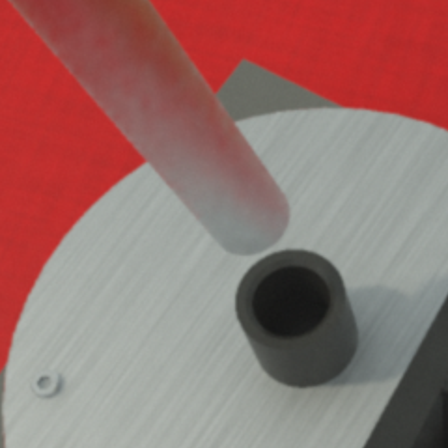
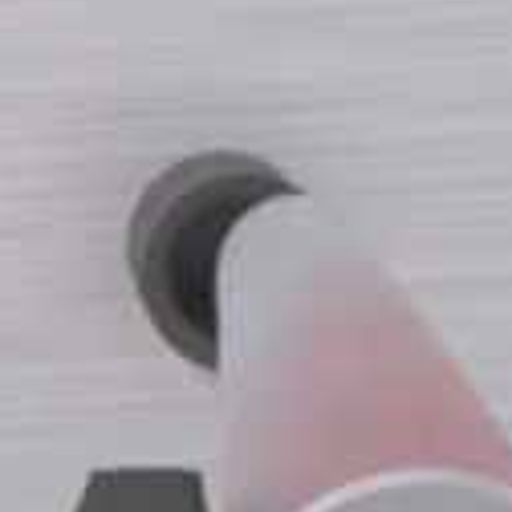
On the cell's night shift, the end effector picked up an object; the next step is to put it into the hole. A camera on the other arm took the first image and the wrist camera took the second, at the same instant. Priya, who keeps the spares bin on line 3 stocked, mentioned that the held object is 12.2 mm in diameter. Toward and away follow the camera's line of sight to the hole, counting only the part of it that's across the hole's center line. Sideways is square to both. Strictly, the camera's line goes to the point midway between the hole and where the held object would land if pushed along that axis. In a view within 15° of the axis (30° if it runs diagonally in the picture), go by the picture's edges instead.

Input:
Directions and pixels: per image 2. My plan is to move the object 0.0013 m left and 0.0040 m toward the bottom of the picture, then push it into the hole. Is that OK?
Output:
No. Tilt the object's back end 7° right and 4° toward the bottom of the picture, pivoting on its tip. Then make that move, and push it straight in.

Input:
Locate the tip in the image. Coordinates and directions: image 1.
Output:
(250, 217)

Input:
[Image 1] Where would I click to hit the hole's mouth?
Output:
(290, 298)

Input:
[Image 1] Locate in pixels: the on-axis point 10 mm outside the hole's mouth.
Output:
(279, 270)

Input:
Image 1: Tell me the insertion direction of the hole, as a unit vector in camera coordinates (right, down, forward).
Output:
[0.03, 0.43, 0.90]

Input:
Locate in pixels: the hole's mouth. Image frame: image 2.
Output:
(242, 275)

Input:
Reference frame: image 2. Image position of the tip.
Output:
(295, 272)

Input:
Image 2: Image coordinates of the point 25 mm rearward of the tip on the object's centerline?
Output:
(307, 309)

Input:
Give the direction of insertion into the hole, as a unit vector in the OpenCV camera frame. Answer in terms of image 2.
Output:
[0.00, -0.31, 0.95]

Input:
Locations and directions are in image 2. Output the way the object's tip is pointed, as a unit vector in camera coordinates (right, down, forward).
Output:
[0.12, -0.24, 0.96]

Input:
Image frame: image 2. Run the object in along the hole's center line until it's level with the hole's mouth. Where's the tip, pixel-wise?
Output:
(258, 230)

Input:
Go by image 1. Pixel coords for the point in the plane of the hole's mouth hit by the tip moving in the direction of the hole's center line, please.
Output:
(275, 280)
